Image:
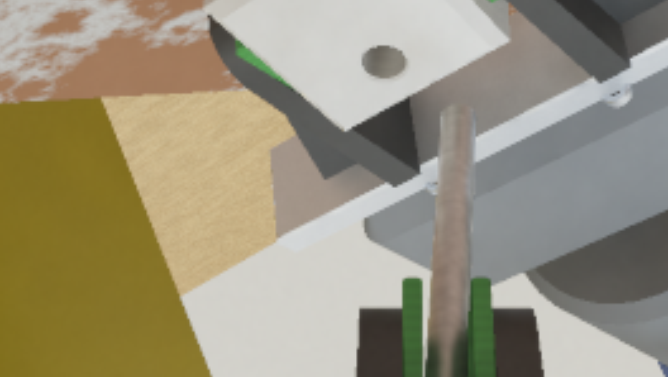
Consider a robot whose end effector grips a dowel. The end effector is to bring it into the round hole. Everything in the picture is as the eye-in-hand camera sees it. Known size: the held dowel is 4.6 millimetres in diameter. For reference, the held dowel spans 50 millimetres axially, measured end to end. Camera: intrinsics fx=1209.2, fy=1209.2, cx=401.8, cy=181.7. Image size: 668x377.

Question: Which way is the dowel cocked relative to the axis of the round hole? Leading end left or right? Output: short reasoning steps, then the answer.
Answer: Leading end at (458, 114)
30 mm back along its center line: (449, 299)
If it were straight, that would be at (460, 300)
The difference has a component of 11.2 px left
At about 8.79 px/mm, that's 11.2 / 8.79 = 1.3 mm
Its back end leans asin(1.3 / 30) = 2° that way, so its leading end points right
Answer: right
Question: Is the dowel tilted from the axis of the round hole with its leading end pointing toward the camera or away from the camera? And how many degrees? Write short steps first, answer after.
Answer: If it were straight, the dowel would be seen about 45° from end-on
It's seen about 45° from end-on
Its back end leans 45 - 45 = 0°
Answer: 0°
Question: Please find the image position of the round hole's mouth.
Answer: (383, 64)
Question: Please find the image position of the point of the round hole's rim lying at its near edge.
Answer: (383, 47)
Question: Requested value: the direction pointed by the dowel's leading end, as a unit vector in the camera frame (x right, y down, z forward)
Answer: [0.07, -0.74, 0.67]
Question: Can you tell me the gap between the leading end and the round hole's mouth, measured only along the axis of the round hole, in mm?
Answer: 9.5
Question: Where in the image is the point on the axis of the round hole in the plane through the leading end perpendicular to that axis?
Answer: (381, 113)
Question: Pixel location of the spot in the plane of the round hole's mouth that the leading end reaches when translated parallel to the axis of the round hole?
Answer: (458, 64)
